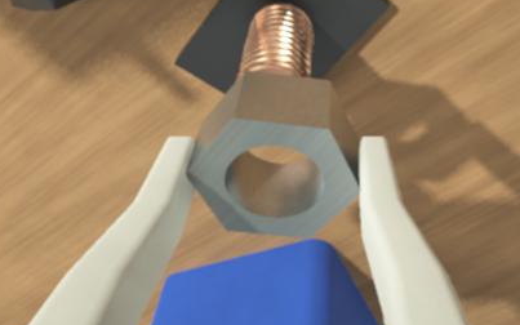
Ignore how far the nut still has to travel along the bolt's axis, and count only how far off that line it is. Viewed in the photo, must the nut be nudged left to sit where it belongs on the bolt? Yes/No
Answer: Yes
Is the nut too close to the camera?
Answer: Yes.
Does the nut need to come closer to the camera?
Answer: No.
